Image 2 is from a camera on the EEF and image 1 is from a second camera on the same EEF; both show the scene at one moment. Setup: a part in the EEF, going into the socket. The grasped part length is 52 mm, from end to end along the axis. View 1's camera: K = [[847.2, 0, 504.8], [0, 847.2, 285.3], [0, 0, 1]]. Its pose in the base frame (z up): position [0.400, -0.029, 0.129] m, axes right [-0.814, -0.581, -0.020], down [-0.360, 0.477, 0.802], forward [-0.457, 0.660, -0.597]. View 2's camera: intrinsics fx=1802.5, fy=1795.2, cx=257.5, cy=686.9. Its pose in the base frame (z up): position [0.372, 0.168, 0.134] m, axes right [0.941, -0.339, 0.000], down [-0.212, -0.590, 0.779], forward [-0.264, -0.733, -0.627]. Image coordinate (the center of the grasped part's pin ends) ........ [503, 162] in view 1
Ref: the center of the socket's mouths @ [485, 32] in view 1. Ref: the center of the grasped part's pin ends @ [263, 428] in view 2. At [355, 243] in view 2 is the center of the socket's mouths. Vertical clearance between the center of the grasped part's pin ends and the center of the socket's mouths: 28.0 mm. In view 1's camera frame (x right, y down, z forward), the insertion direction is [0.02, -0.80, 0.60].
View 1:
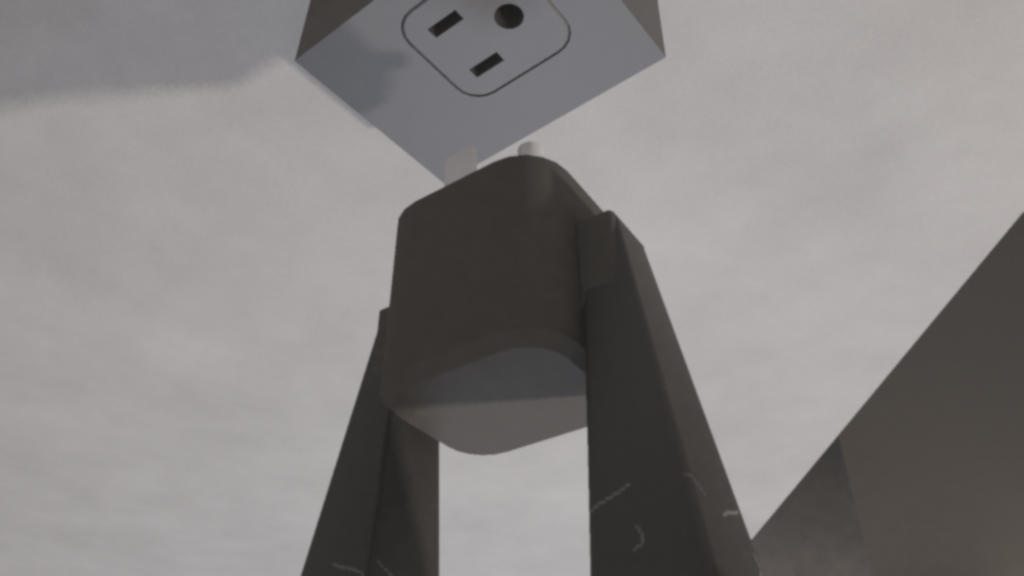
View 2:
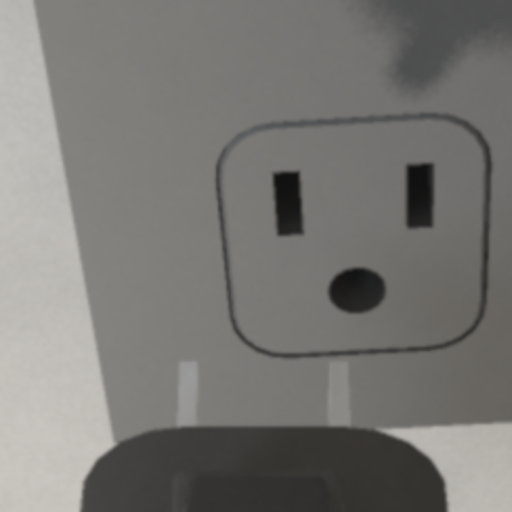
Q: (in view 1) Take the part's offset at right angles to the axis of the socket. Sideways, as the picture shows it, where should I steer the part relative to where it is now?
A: Further left
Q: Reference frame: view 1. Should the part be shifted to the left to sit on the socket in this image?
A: Yes
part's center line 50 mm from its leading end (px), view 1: [503, 394]
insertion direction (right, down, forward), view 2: [0.00, -0.78, 0.63]
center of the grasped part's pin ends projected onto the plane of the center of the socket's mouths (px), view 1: [506, 65]
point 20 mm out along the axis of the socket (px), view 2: [362, 379]
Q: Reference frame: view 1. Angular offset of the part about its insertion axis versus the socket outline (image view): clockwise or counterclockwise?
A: clockwise
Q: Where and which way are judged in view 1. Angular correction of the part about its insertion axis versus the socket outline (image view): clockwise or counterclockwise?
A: counterclockwise
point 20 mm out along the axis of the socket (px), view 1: [482, 99]
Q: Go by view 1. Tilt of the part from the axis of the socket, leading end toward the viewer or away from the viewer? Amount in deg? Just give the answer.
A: away, 0.8°
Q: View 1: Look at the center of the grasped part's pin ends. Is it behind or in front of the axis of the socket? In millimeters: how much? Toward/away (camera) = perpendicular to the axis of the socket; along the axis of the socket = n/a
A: behind, 8.1 mm
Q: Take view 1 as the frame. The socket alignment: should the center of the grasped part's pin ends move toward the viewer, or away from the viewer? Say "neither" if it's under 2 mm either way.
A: toward
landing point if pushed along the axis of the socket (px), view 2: [263, 232]
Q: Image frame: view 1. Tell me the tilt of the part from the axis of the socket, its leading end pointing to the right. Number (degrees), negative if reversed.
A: -1.1
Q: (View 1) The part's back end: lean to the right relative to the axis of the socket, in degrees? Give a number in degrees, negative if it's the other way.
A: 1.1
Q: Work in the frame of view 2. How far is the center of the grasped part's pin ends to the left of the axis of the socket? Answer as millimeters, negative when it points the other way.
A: 9.1
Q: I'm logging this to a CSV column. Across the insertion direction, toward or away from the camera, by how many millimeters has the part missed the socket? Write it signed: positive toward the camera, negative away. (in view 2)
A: 1.7
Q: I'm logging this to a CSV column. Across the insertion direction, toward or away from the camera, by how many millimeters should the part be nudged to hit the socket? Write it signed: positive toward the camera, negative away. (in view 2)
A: -1.7
